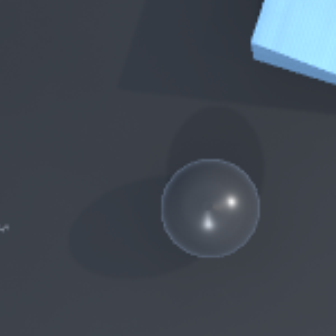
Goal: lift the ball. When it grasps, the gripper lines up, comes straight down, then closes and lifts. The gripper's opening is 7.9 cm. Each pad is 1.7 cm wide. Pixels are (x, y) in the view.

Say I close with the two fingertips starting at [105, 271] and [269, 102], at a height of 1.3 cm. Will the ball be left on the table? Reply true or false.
false
